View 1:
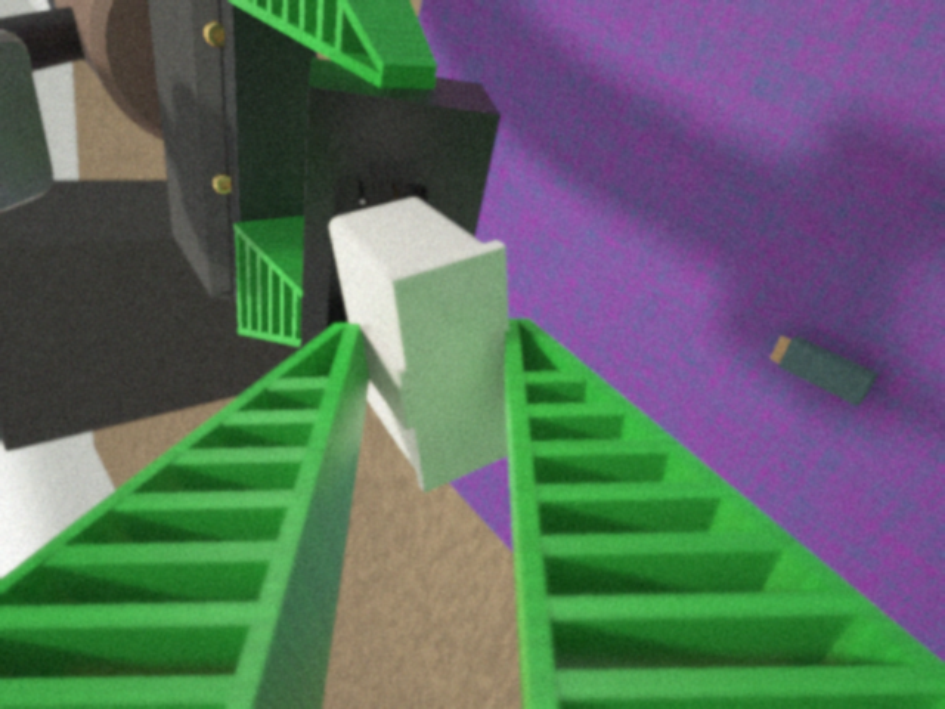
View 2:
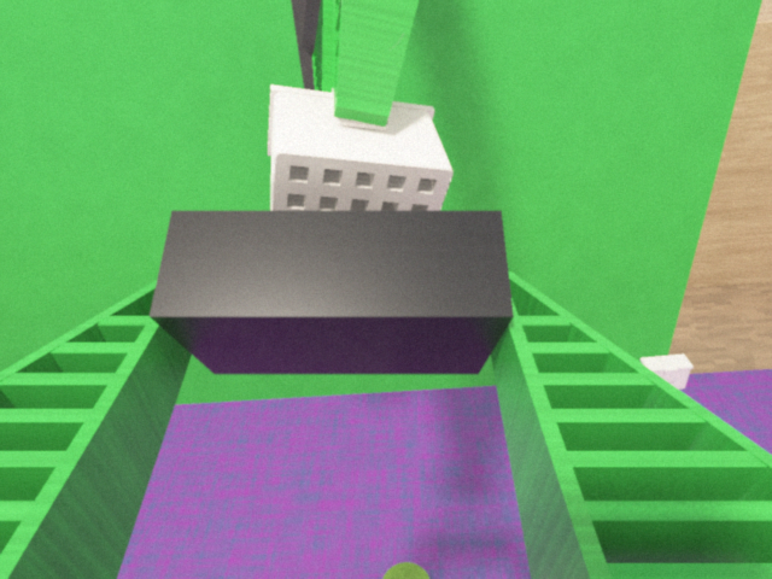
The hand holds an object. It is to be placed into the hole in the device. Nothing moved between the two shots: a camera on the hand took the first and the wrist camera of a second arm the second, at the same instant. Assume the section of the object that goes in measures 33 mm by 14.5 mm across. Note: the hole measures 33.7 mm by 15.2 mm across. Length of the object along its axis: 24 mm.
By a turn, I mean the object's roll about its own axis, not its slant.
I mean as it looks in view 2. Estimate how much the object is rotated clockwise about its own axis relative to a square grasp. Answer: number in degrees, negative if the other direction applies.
2
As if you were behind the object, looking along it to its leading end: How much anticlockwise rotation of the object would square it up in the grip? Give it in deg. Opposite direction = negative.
-2
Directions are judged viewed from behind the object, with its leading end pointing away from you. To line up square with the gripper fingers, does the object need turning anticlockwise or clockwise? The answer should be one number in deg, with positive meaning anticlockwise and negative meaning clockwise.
-2
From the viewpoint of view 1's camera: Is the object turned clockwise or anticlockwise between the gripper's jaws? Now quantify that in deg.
2° anticlockwise
